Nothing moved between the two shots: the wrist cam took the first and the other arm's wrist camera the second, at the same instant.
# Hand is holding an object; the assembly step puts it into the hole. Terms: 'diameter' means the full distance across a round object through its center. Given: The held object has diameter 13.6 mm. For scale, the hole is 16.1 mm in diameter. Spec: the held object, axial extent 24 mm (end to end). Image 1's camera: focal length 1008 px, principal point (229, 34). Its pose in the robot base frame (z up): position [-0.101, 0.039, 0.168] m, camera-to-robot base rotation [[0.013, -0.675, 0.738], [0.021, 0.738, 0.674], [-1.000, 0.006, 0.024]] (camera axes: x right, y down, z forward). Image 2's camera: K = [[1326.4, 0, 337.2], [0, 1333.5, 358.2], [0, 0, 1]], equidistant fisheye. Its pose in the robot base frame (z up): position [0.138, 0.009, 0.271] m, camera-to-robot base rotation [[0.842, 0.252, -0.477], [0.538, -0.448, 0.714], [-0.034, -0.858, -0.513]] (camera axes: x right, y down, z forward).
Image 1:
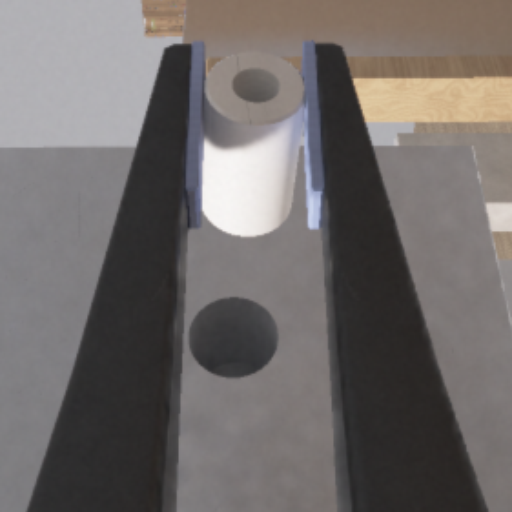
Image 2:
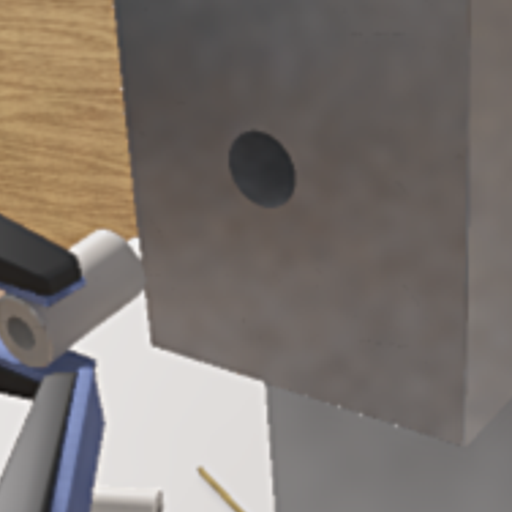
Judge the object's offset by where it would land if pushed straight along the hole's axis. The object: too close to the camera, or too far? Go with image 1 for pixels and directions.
Too close
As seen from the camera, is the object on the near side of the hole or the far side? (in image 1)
near
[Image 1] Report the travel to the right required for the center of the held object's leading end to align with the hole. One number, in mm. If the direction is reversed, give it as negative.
-2.6
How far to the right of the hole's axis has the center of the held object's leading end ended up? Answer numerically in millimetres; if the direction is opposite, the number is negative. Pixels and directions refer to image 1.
+2.6
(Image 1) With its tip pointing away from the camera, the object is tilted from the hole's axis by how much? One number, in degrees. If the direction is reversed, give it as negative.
0
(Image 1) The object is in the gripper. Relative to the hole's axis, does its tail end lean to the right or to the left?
right
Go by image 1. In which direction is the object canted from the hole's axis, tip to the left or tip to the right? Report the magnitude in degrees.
4° left
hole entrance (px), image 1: (233, 336)
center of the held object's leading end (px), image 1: (246, 198)
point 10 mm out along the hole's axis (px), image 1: (232, 304)
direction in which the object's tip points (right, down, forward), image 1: [-0.04, 0.73, 0.68]
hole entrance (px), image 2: (261, 169)
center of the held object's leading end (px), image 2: (115, 265)
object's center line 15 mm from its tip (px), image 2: (57, 307)
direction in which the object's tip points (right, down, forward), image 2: [0.54, -0.50, 0.68]
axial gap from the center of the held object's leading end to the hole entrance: 41.4 mm
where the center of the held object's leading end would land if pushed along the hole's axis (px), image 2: (254, 180)
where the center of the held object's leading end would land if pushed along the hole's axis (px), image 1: (248, 346)
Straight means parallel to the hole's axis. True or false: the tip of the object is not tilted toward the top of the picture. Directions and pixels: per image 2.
False
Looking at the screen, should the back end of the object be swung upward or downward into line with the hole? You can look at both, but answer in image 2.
upward
